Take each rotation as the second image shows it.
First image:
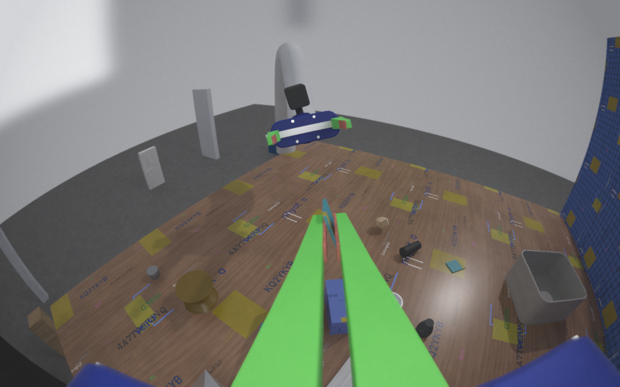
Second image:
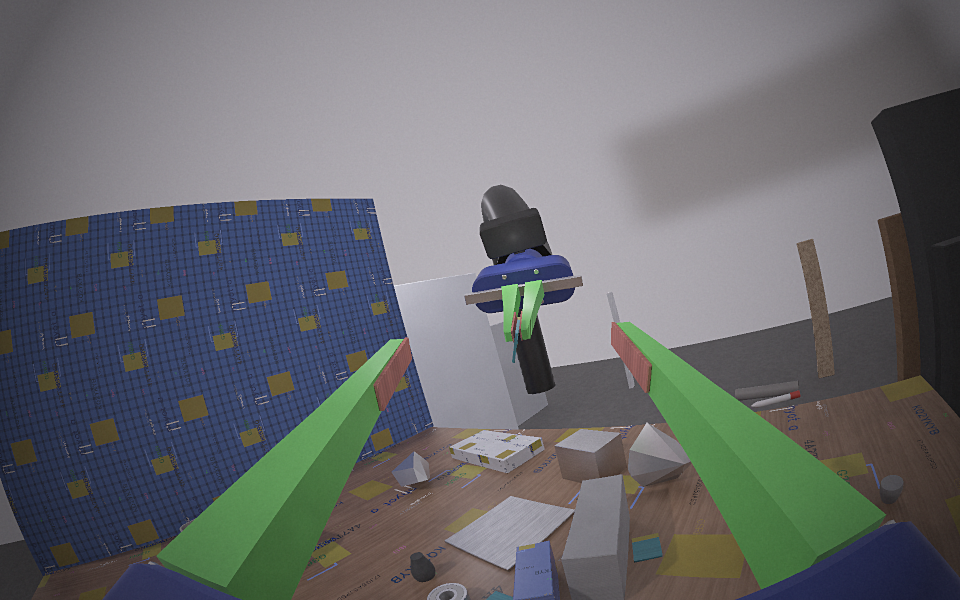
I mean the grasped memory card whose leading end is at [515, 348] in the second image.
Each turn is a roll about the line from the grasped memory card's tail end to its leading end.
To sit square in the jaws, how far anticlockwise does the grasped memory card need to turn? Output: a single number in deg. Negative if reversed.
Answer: 16
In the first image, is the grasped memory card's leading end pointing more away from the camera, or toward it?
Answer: Away
